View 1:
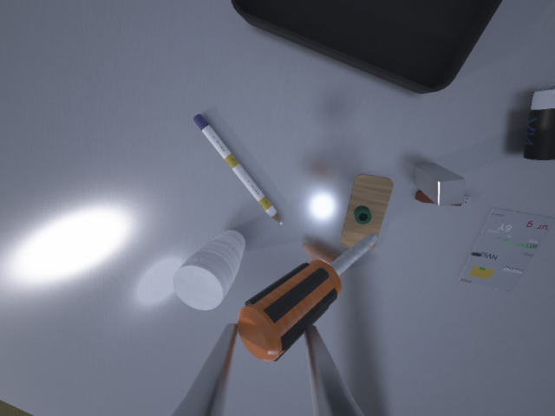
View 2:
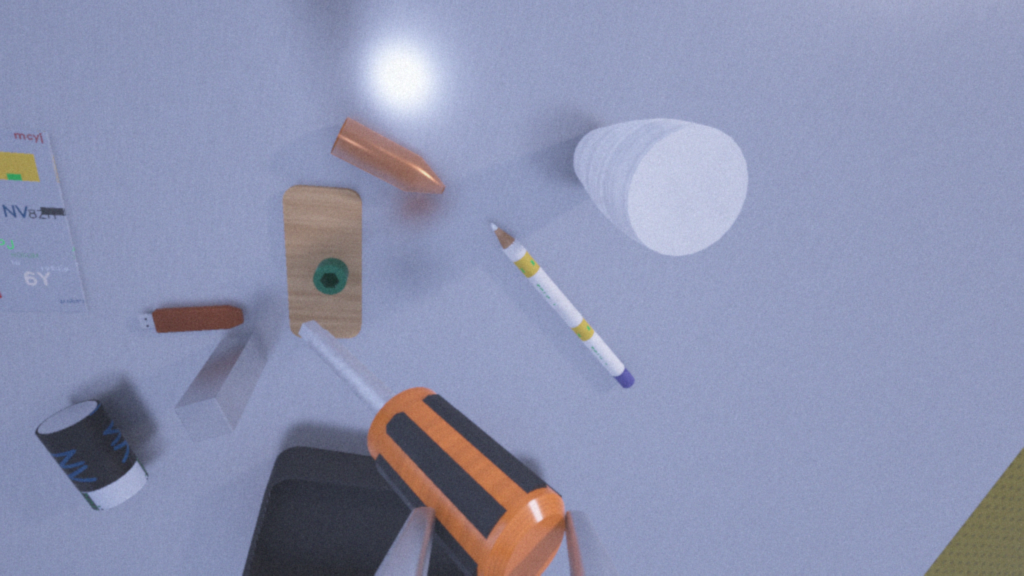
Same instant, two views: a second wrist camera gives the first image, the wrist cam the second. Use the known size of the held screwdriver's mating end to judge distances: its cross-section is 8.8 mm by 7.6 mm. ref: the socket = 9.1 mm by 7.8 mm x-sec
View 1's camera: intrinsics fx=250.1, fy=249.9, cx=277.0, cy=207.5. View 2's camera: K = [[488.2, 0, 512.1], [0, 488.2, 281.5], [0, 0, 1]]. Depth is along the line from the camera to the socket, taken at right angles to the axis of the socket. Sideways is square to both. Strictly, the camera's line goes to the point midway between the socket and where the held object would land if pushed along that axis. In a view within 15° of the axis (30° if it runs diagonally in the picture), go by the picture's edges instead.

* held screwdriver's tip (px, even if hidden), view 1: [373, 237]
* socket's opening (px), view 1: [363, 217]
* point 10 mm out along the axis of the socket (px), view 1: [364, 221]
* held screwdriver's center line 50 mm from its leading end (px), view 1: [342, 263]
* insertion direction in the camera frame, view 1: [0.20, -0.36, 0.91]
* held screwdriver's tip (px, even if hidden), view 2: [309, 329]
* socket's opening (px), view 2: [329, 280]
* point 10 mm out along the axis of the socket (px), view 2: [326, 288]
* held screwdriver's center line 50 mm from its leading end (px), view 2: [367, 387]
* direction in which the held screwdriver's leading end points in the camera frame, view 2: [-0.67, -0.31, 0.67]
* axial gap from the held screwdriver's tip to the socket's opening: 46.2 mm
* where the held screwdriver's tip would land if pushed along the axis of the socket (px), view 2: [325, 285]
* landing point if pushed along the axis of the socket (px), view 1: [365, 215]
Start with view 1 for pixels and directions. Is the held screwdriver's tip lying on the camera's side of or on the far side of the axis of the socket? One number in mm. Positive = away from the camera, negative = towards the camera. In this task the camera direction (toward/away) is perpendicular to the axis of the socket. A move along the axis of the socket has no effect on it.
-1.2
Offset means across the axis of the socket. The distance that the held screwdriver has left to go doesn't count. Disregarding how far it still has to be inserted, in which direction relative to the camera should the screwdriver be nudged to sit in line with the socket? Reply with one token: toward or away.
away
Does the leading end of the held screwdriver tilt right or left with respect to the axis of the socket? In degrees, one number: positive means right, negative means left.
27
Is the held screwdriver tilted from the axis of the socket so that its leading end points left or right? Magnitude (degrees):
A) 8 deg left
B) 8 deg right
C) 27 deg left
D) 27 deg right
D
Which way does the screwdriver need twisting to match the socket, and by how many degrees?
Clockwise, 5°
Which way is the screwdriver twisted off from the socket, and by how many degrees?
Counterclockwise, 5°
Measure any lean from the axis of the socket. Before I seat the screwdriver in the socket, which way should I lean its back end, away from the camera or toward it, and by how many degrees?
Away from the camera, by 14 degrees.
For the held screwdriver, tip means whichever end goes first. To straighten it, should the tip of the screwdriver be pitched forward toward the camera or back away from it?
The tip should be pitched forward toward the camera.
